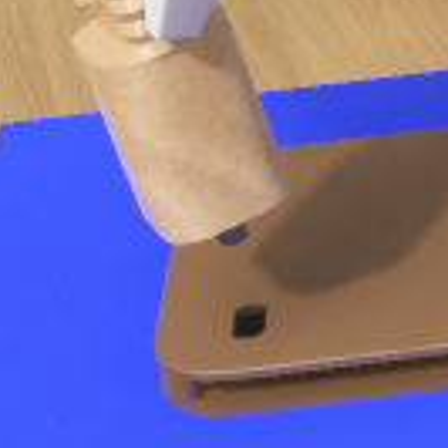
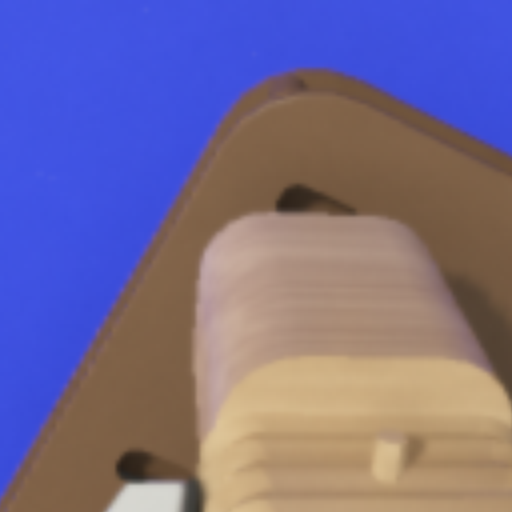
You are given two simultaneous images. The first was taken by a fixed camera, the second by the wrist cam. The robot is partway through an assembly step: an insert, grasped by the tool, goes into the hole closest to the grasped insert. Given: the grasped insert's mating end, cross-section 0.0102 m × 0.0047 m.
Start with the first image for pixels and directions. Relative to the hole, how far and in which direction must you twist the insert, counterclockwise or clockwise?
Twist it 23.0° clockwise.
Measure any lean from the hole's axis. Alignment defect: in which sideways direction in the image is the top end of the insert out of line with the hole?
Left
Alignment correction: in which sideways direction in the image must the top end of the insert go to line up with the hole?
Right
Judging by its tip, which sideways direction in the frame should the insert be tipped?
Left
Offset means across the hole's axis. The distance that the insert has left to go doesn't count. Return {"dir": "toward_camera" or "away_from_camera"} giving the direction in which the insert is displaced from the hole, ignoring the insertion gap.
{"dir": "toward_camera"}
